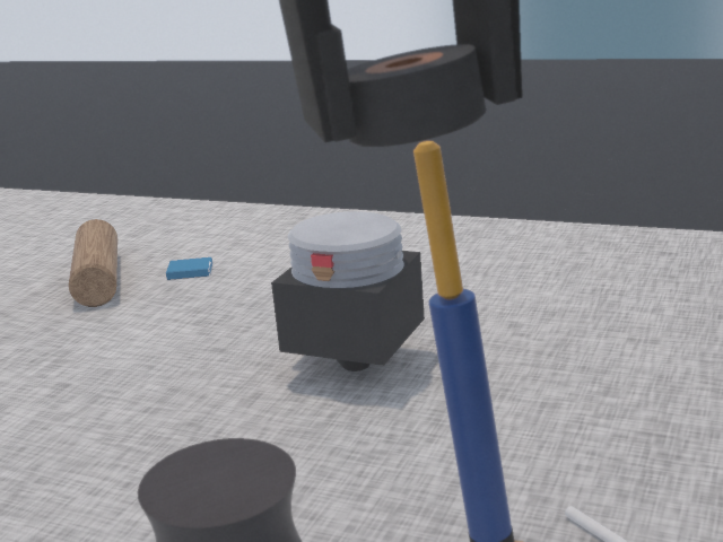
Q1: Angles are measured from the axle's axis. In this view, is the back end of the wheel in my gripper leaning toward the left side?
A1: Yes

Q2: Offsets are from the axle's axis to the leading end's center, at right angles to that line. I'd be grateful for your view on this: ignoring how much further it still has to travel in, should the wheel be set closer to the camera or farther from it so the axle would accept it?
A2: farther
